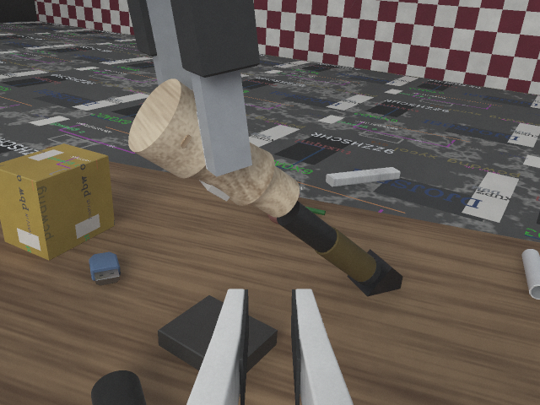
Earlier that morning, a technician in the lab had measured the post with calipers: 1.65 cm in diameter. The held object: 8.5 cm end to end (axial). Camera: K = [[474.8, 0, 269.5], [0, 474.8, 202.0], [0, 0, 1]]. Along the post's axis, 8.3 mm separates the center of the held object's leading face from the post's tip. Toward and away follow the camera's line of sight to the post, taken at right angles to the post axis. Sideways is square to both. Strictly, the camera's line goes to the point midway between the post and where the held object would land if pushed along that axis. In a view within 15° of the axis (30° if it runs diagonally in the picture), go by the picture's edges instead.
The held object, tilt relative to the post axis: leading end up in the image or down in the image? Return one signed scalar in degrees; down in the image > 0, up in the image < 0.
-4
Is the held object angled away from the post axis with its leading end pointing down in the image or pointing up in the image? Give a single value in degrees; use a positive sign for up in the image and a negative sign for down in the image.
4
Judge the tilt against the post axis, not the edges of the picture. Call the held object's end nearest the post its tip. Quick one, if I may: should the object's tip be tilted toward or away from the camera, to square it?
Toward
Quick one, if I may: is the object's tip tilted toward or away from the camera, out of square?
Away
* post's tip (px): x=288, y=212
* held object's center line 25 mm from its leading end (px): x=250, y=177
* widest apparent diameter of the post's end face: 30 px
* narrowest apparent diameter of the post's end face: 18 px
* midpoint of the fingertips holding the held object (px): x=207, y=151
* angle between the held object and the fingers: 44°
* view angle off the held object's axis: 50°
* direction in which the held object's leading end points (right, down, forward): [0.67, 0.41, 0.62]
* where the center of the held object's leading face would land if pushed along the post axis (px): x=292, y=205
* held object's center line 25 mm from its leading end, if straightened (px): x=251, y=173
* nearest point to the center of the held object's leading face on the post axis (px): x=278, y=204
